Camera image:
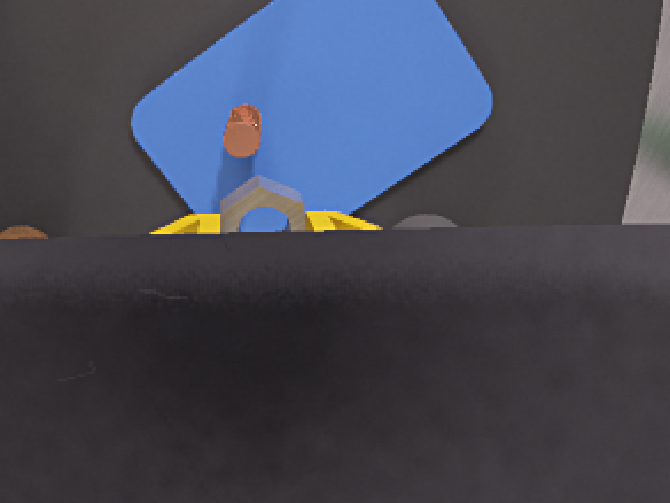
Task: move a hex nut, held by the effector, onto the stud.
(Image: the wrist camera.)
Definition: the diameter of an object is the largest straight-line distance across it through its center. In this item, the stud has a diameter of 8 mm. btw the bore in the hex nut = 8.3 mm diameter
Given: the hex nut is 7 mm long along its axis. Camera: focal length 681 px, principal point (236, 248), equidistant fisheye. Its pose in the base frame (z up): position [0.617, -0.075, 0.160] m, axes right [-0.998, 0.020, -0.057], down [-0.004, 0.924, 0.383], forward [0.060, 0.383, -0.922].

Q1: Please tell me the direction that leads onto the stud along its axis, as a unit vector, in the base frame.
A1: [0.00, 0.00, -1.00]
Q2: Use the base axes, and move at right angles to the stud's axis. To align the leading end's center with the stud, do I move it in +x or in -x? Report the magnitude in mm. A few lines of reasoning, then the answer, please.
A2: Move right ≈ -5.1 mm, along [-1.00, 0.02, 0.00]
Move down in the image ≈ -5.1 mm, along [0.02, 1.00, 0.00]
x: -5.1 × -1.0 + -5.1 × 0.02 = 5.0 mm
So: +x, 5.0 mm
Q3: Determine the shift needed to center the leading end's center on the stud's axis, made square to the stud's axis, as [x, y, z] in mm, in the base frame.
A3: [5.0, -5.2, 0.0]
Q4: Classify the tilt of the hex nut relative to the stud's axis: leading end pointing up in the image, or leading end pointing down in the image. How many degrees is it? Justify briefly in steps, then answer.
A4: Leading end at (262, 216)
10 mm back along its center line: (265, 239)
If it were straight, that would be at (260, 239)
The difference has a component of 0.4 px up in the image
At about 6.21 px/mm, that's 0.4 / 6.21 = 0.1 mm
Its rear end leans asin(0.1 / 10) = 1° that way, so its leading end points down in the image
So: down, 1°
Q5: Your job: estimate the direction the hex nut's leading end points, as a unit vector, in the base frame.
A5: [0.07, 0.00, -1.00]
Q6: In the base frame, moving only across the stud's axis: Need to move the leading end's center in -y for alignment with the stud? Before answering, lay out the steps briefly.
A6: Move right ≈ -5.1 mm, along [-1.00, 0.02, 0.00]
Move down in the image ≈ -5.1 mm, along [0.02, 1.00, 0.00]
y: -5.1 × 0.02 + -5.1 × 1.0 = -5.2 mm
So: yes
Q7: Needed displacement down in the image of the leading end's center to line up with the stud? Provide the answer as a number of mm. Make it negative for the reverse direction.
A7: -5.1
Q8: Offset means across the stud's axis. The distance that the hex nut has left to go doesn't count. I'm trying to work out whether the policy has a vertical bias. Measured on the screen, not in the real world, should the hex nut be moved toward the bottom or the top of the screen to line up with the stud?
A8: Top
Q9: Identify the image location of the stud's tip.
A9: (241, 140)
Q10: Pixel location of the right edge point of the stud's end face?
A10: (259, 141)
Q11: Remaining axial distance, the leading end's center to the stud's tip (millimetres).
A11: Hard to tell from nearly end-on: probably 27 to 42 mm. A look from the side would settle it.
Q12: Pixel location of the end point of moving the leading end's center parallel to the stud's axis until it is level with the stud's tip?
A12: (265, 164)
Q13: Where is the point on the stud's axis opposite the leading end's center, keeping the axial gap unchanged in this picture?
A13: (231, 186)
